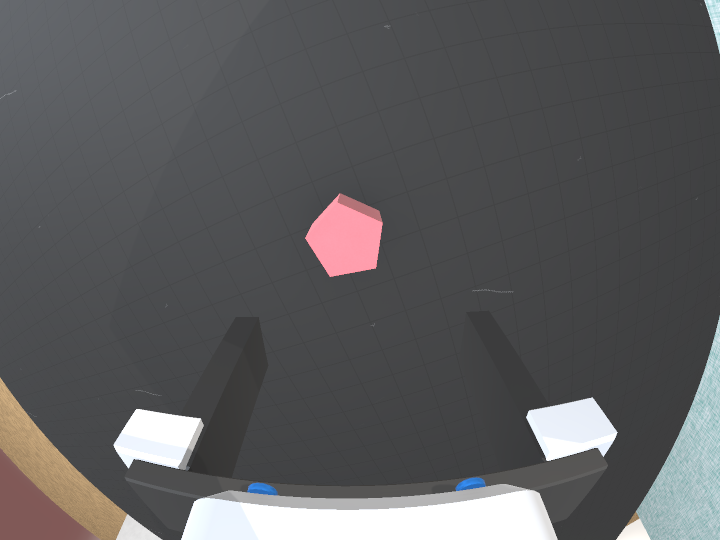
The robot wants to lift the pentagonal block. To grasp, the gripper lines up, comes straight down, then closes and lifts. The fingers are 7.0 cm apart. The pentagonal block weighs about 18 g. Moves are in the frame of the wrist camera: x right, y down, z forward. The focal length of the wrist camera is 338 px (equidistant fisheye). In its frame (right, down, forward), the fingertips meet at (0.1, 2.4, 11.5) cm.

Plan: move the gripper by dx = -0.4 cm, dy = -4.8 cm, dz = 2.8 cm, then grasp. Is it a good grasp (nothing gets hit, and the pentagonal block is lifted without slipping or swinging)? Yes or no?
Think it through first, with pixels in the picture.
Open fingertips: (272, 217) and (433, 212)
Their height above the table: 2.7 cm
Way in: clear.
Between the pads: nothing. They close 0.2 cm short of it.
Answer: No
